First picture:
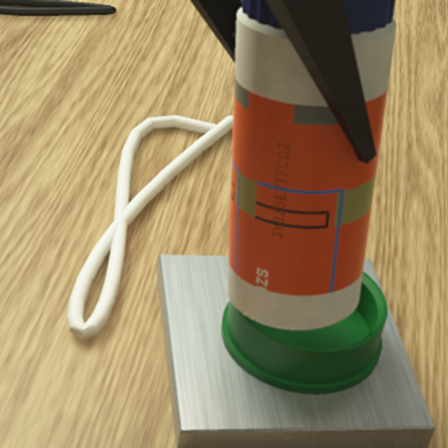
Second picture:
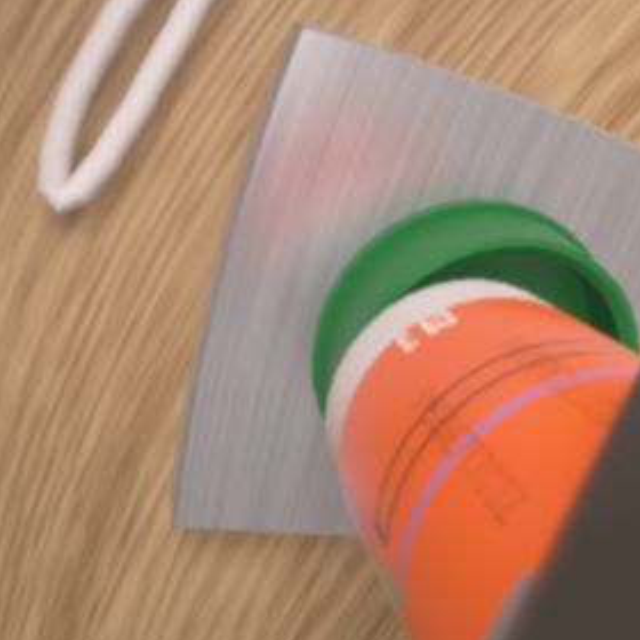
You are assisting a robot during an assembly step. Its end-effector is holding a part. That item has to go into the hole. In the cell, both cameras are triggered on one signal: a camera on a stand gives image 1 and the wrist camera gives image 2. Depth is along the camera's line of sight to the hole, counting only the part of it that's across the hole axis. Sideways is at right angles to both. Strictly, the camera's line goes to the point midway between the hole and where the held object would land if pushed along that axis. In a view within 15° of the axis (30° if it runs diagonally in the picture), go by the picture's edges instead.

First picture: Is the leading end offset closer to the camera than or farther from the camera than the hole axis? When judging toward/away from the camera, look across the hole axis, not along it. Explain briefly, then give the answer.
The first picture: leading end at [292, 295], hole at [310, 297]
The second picture: leading end at [459, 414], hole at [498, 392]
Let g be the gap along the axis, d the offset away from the first picture's camera, and s the offset to the right in the first picture
s ≈ -7.1 mm
In the first picture it looks -1.0 mm out along the axis: 0.78 g + 0.62 d + 0.01 s = -1.0
In the second picture it looks -8.5 mm across the axis (right is positive): 0.95 d + 0.3 s = -8.5
Solving: g = 4.1 mm, d = -6.7 mm
So: closer
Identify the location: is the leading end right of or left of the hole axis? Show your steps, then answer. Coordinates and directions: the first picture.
Leading end at [292, 295], hole at [310, 297]
Gap along the axis ≈ 4.1 mm
Pushed straight in, it lands at [291, 303]
Its miss has a component of 17.2 px left
Scale that way ≈ 2.41 px/mm
Offset = 17.2 / 2.41 = 7.1 mm
So: left
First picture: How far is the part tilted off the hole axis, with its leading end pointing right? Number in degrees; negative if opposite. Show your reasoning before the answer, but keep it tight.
Leading end at [292, 295]
50 mm back along its center line: [302, 183]
If it were straight, that would be at [315, 193]
The difference has a component of 14.8 px left
At about 2.67 px/mm, that's 14.8 / 2.67 = 5.5 mm
Its rear end leans asin(5.5 / 50) = 6° that way, so its leading end points right
So: 6
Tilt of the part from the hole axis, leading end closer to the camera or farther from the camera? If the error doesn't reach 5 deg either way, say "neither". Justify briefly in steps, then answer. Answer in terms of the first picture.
If it were straight, the part would be seen about 51° from end-on
It's seen about 58° from end-on
Its rear end leans 58 - 51 = 7° farther from the camera, so its leading end points closer to the camera
So: closer
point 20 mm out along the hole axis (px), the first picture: [319, 259]
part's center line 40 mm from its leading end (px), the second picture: [537, 501]
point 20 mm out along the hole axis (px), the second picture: [536, 442]
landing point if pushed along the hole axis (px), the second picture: [452, 404]
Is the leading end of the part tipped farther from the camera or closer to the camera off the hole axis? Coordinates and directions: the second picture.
farther
